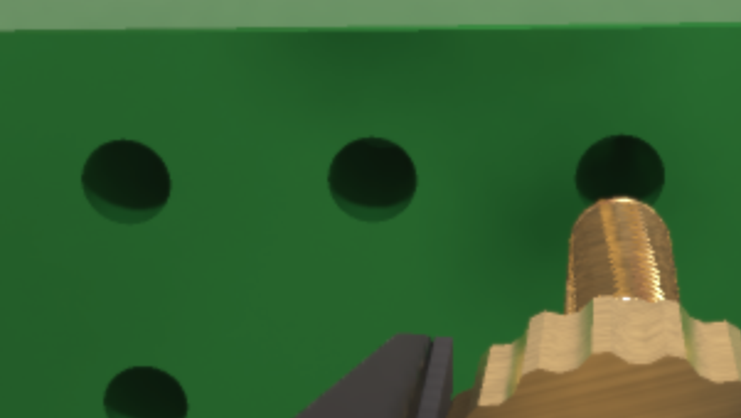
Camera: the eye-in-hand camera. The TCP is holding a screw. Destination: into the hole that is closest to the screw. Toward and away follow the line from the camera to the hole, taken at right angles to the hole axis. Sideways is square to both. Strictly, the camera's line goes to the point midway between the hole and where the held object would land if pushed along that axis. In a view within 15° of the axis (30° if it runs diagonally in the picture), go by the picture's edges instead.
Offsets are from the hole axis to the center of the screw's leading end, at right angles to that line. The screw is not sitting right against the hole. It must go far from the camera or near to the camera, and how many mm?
Far from the camera, by 7 mm.

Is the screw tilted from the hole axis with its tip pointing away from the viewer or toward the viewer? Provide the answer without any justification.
Away

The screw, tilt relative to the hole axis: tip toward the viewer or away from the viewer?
Away

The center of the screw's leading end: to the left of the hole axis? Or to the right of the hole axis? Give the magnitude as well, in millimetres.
2 mm left

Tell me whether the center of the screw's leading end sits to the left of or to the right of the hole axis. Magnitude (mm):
2 mm left

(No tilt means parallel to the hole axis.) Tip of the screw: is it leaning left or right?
Right.

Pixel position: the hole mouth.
(619, 177)

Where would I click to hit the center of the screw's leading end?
(620, 244)

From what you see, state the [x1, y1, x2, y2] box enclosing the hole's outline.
[575, 134, 664, 219]

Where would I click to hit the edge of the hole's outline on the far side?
(634, 217)

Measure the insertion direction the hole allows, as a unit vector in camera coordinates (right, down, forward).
[0.01, -0.33, 0.94]

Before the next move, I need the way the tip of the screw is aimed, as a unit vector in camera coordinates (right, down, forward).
[0.12, -0.28, 0.95]

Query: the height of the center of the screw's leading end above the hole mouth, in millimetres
42

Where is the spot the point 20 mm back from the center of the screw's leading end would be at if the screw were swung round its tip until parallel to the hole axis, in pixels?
(647, 324)

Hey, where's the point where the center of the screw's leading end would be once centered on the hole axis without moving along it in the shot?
(668, 300)

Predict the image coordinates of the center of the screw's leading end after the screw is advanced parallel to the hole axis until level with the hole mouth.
(582, 132)
